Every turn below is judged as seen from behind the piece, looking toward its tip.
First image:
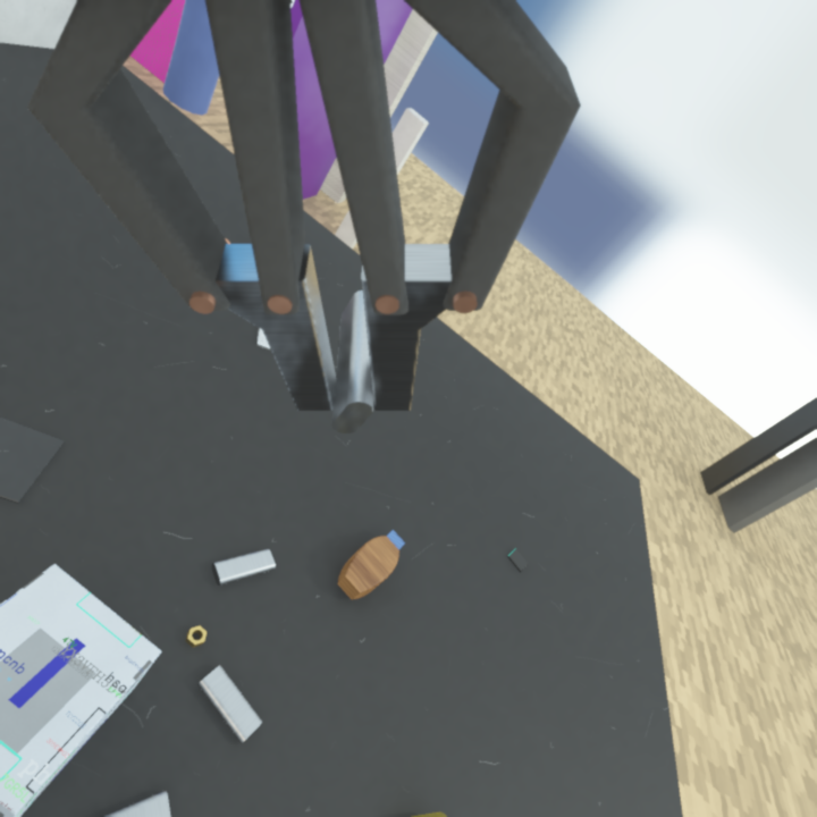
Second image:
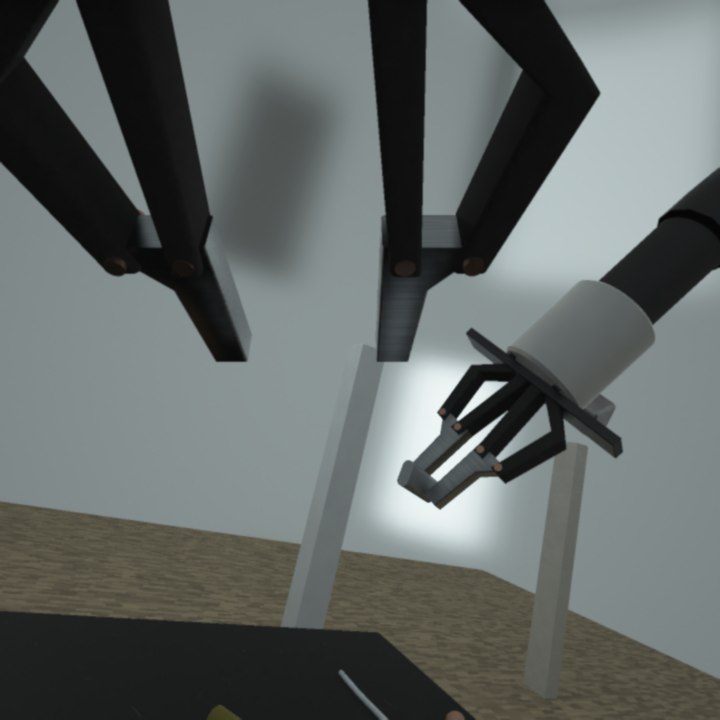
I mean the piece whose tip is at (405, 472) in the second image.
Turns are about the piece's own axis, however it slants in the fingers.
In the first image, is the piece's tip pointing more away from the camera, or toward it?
Away
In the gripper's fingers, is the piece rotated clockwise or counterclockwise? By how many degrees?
29 deg clockwise
